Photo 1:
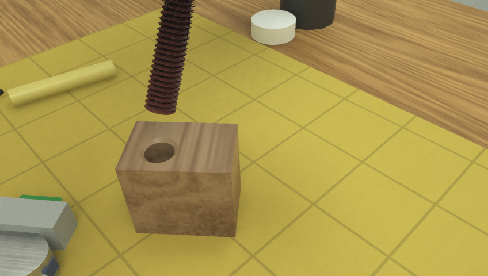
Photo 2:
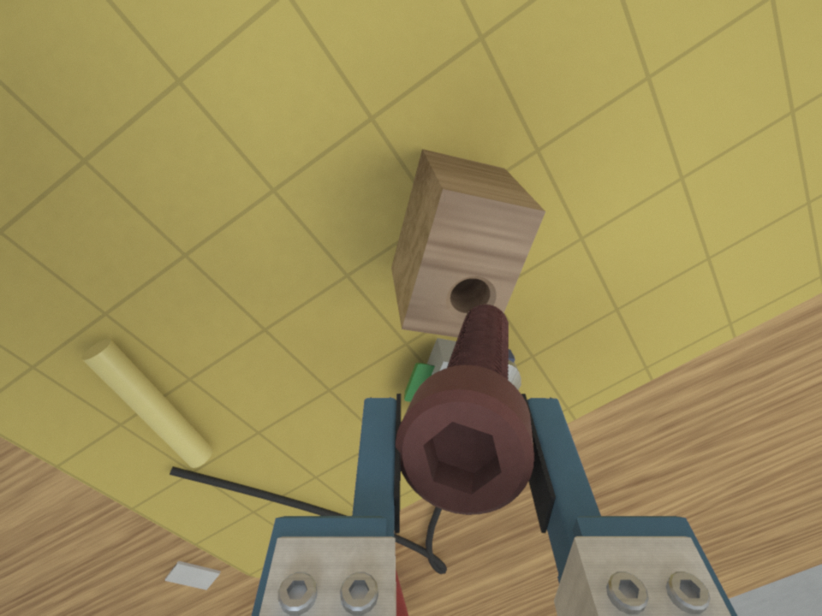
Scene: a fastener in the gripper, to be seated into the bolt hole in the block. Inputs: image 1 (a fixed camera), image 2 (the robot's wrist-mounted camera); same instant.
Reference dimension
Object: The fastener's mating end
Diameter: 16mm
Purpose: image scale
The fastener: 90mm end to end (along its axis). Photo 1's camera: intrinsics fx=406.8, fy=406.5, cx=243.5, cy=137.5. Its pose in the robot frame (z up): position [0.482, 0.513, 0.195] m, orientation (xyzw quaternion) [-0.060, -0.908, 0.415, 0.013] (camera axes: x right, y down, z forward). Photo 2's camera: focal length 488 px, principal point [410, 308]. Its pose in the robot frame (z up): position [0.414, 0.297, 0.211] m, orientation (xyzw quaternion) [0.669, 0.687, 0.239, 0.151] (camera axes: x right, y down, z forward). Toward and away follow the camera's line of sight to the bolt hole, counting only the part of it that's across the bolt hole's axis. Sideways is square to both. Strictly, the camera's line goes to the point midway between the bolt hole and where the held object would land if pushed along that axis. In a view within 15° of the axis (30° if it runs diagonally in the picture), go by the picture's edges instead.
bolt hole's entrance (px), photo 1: [158, 149]
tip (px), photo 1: [159, 109]
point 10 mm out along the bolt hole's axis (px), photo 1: [155, 135]
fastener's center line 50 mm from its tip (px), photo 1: [177, 8]
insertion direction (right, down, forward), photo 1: [0.03, 0.76, 0.66]
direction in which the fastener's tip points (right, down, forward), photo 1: [-0.24, 0.91, 0.33]
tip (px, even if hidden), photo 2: [485, 325]
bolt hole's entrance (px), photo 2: [471, 298]
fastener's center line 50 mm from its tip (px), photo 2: [476, 376]
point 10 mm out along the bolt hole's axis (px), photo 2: [476, 312]
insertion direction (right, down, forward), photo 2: [-0.11, -0.53, 0.84]
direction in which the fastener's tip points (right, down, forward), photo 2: [0.19, -0.23, 0.95]
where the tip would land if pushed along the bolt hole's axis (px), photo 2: [470, 288]
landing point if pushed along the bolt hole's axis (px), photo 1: [167, 147]

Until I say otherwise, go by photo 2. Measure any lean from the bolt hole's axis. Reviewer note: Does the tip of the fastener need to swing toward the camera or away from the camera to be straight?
The tip needs to swing 24° toward the camera.

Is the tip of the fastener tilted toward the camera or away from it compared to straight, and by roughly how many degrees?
Away from the camera, 24°

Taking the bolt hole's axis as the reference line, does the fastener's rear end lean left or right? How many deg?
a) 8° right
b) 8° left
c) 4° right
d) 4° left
b

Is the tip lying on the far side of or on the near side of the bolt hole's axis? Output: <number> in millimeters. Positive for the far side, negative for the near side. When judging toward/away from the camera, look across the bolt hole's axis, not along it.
-5

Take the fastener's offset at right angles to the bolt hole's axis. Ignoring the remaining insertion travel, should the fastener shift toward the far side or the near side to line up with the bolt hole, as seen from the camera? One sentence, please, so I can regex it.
It should shift toward the far side.

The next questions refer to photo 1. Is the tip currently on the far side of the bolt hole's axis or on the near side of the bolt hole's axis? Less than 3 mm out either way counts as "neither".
neither
